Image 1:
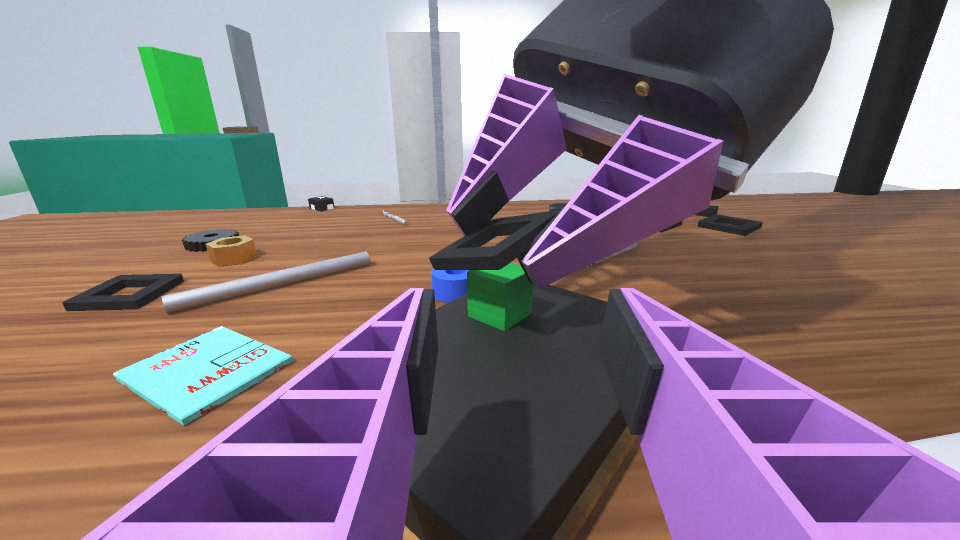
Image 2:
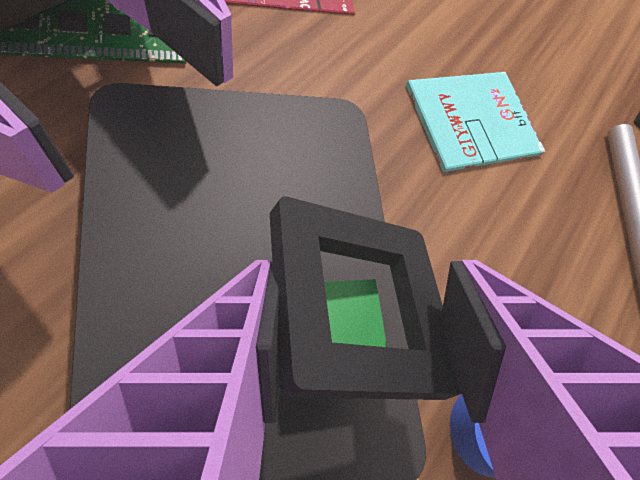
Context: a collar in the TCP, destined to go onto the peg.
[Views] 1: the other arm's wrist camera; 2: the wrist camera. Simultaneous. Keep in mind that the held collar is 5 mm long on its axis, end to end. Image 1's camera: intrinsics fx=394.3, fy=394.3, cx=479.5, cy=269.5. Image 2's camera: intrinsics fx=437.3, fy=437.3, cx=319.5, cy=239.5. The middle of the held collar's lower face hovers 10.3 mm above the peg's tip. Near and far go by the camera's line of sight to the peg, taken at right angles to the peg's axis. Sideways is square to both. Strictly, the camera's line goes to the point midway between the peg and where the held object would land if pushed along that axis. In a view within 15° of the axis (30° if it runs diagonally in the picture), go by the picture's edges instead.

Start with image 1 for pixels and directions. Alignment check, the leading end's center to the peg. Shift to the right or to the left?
Right
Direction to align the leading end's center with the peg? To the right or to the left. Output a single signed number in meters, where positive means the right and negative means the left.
+0.0011
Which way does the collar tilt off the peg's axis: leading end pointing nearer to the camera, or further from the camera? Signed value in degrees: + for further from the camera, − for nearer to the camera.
-1.6
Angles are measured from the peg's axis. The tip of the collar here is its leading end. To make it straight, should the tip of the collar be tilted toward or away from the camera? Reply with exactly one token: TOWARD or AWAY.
AWAY
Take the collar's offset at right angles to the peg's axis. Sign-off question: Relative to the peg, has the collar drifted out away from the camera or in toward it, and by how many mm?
In toward the camera, 1.5 mm
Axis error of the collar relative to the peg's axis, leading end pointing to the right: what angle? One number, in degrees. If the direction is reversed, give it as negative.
+20.3
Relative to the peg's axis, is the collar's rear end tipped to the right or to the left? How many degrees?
Left, 20.3°
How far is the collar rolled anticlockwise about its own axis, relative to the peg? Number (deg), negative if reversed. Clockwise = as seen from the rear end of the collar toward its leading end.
-5.5
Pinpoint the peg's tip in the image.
[500, 270]
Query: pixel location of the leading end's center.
[497, 246]
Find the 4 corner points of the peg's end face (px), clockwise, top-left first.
[466, 271], [496, 258], [533, 268], [505, 283]
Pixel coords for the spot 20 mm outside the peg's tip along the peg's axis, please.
[500, 220]
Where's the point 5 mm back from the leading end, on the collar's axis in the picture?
[493, 234]
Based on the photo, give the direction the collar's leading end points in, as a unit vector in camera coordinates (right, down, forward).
[0.35, 0.88, 0.31]
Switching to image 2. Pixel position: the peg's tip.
[344, 321]
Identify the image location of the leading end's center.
[358, 303]
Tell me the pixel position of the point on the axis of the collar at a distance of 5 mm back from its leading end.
[372, 293]
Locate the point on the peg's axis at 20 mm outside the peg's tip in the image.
[377, 301]
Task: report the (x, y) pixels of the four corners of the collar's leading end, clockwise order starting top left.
[268, 208], [408, 242], [449, 400], [279, 397]
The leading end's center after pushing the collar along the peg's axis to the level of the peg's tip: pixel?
[343, 313]
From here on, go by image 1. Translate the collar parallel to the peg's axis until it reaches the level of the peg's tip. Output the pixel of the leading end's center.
[497, 271]
